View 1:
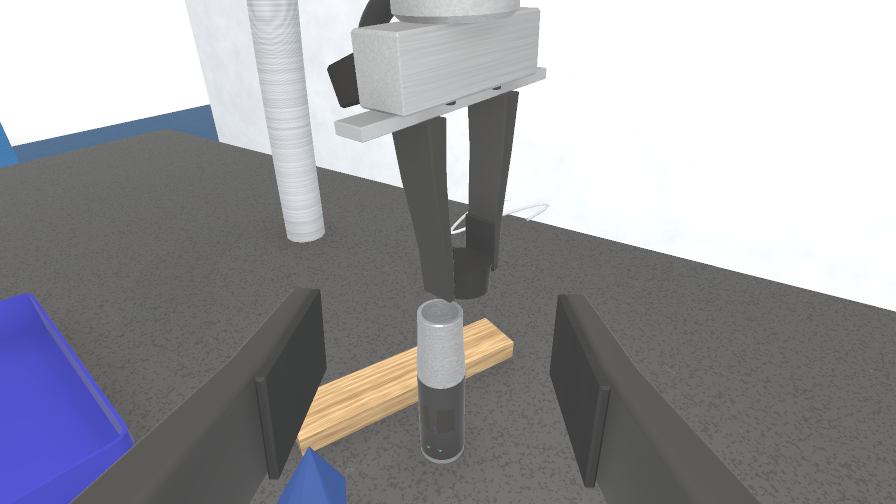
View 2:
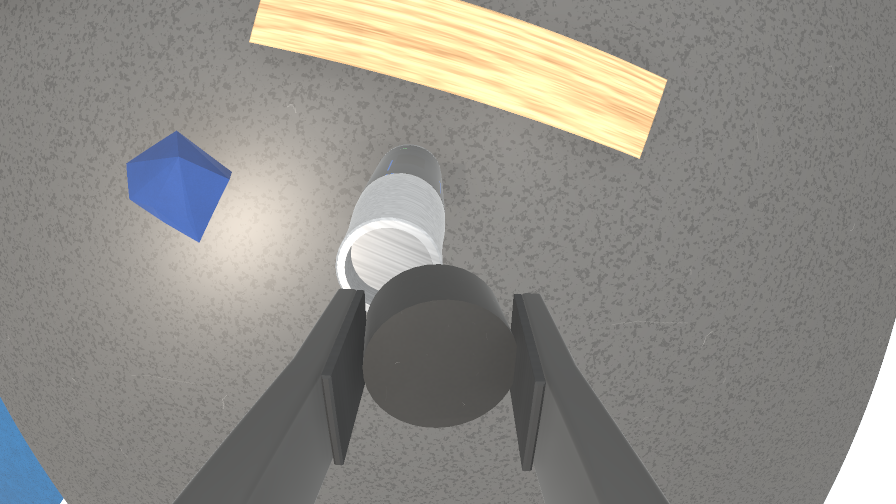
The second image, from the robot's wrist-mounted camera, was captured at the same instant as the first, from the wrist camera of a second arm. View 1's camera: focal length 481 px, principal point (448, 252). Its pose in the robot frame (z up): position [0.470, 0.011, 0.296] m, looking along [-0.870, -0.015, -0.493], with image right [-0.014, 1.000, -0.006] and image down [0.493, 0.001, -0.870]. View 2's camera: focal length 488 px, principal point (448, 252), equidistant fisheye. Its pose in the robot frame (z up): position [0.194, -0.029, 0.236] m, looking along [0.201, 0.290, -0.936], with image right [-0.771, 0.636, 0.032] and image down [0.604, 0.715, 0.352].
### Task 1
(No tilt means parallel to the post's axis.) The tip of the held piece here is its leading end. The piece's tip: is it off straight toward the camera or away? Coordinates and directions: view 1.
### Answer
Toward, by 3°.
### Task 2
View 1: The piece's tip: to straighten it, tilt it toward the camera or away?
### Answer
Away, by 3°.
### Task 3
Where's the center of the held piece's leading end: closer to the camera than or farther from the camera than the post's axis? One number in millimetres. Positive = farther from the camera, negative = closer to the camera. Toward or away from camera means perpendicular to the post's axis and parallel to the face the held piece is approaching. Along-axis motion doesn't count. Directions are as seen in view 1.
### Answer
4
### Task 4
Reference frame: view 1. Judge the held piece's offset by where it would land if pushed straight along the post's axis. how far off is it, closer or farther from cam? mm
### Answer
farther, 4 mm
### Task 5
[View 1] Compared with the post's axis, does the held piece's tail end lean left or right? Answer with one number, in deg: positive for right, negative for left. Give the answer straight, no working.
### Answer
4
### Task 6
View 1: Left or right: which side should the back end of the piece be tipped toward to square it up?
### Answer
Left
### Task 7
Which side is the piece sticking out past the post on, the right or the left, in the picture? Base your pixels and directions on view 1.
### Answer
right
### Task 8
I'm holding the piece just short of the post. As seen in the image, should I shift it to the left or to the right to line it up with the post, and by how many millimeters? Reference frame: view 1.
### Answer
To the left, 13 mm
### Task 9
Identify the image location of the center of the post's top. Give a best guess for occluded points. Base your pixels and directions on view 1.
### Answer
(440, 311)
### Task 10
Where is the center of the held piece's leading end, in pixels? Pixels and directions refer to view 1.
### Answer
(462, 285)
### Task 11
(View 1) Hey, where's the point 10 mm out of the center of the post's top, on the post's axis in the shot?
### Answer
(439, 298)
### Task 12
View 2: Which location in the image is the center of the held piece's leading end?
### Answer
(434, 326)
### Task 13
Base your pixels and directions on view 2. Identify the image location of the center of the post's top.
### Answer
(388, 270)
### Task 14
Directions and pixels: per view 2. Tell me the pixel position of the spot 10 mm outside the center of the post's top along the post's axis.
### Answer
(385, 286)
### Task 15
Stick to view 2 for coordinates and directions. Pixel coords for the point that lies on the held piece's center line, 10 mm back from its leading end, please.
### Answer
(438, 349)
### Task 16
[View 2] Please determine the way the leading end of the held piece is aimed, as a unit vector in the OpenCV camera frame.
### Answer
[-0.11, -0.36, 0.92]
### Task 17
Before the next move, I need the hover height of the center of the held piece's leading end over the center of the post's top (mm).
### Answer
16
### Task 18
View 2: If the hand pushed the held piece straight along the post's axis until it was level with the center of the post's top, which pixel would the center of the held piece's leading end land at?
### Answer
(433, 296)
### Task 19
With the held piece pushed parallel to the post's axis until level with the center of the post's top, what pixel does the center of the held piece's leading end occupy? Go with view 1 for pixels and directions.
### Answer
(461, 307)
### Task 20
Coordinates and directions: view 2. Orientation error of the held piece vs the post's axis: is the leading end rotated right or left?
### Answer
left
